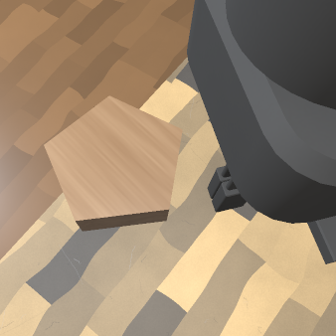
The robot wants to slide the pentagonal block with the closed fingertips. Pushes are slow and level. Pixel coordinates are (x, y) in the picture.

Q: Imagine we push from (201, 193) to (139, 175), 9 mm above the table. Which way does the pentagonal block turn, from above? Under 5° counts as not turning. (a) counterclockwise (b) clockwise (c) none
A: c
